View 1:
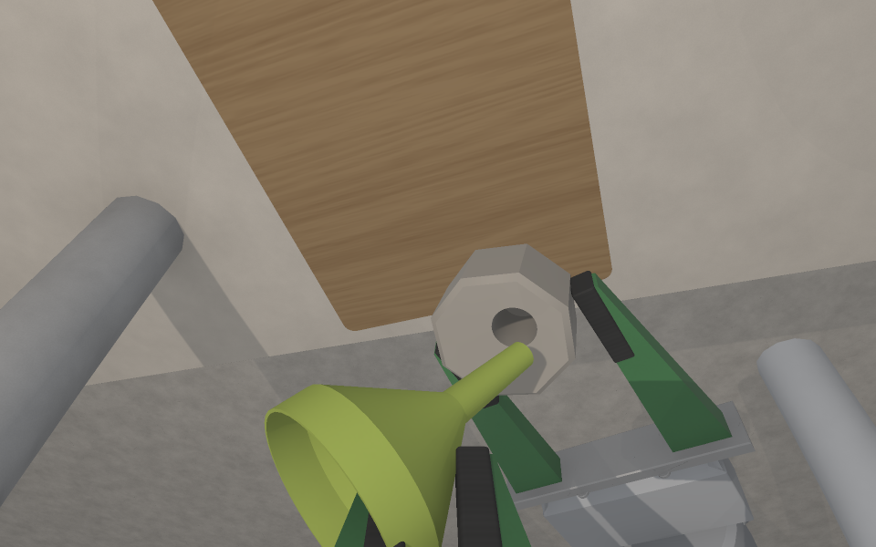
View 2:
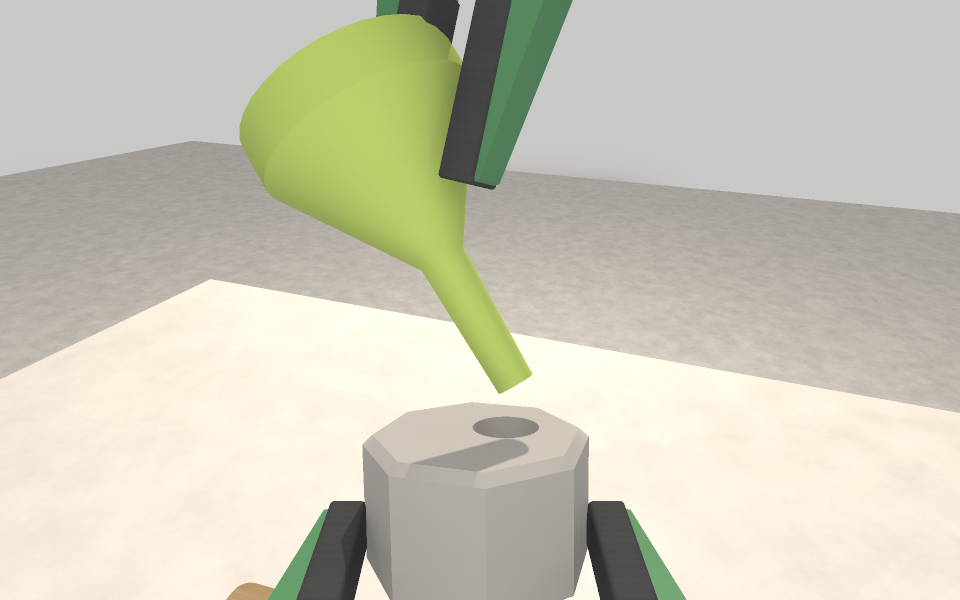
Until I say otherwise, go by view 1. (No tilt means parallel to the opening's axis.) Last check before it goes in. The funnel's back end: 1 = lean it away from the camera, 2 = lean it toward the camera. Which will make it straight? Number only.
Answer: 2

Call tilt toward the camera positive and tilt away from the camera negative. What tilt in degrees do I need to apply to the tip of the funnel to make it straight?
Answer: -11°

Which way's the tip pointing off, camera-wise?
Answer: Toward the camera.

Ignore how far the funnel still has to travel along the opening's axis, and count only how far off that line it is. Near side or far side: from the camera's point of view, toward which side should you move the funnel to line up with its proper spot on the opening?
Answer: Near side

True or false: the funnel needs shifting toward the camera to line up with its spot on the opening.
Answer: True

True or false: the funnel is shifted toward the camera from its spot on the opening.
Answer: False

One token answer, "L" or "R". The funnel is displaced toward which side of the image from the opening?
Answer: R

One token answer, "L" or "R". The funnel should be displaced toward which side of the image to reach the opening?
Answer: L

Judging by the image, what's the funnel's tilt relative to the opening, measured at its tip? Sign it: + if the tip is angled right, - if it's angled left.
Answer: 29°

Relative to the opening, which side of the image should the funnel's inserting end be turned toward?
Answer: Left
